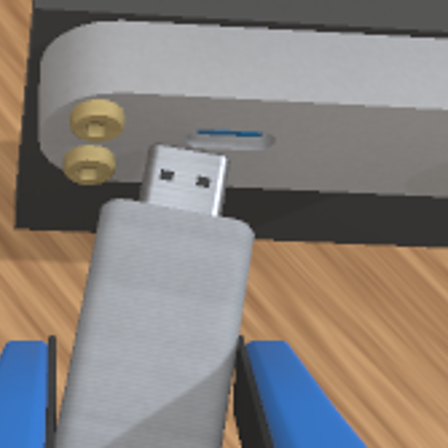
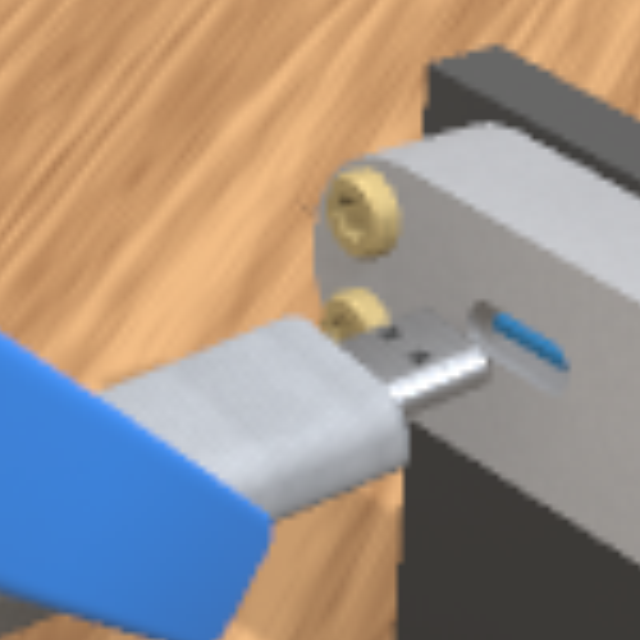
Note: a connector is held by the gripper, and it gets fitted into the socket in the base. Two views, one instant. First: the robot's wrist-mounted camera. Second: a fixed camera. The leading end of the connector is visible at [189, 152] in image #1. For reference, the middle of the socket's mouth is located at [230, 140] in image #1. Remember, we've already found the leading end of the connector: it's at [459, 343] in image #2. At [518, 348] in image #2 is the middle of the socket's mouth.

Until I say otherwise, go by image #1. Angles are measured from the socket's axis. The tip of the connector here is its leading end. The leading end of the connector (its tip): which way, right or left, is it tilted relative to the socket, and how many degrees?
Right, 12.8°
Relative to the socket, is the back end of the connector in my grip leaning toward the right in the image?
No
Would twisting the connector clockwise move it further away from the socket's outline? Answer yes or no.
No
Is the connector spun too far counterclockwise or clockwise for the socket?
Counterclockwise
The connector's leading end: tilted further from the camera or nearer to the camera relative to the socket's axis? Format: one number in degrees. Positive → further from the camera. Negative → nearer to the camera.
-10.3
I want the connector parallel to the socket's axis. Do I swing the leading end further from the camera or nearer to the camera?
Further
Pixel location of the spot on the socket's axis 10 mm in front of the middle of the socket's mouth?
[237, 225]
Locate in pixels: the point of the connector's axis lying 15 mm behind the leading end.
[164, 294]
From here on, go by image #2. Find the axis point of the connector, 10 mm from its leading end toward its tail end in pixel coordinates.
[306, 406]
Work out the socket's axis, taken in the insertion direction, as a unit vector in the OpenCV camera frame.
[0.78, -0.25, 0.57]
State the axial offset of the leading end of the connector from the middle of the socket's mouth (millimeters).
1.0
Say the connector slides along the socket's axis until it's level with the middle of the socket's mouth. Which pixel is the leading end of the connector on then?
[472, 339]
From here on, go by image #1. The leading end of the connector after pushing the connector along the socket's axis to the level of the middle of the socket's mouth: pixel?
[189, 144]
